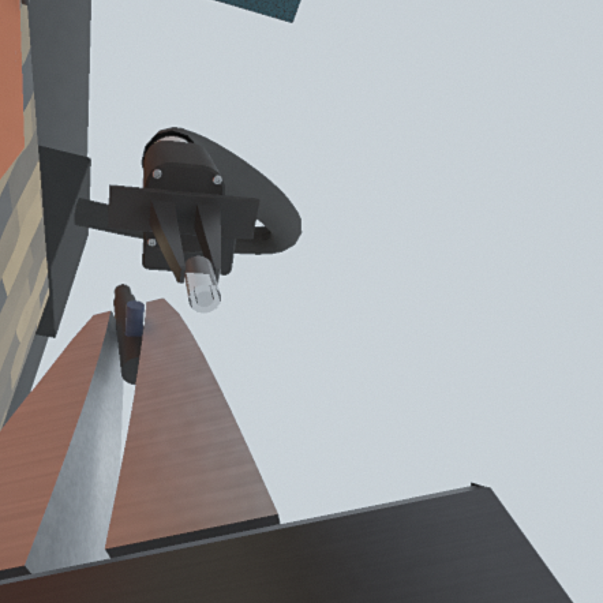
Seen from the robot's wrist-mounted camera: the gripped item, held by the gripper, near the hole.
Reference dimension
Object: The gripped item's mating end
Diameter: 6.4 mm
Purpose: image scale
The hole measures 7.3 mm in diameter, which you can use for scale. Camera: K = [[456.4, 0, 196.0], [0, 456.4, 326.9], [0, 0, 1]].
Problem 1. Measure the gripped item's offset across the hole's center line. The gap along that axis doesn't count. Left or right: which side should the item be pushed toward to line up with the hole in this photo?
right

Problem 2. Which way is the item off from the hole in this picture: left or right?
left

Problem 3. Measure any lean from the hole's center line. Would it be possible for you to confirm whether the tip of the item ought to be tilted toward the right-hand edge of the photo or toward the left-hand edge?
It ought to be tilted toward the right-hand edge.

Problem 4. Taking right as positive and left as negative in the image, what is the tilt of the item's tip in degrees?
-7°

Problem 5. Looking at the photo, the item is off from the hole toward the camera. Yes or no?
Yes

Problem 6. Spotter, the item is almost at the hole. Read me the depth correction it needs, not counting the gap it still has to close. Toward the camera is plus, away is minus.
-8.5 mm

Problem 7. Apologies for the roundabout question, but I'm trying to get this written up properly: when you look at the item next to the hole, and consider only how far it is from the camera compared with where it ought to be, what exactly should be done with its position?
Move it farther from the camera
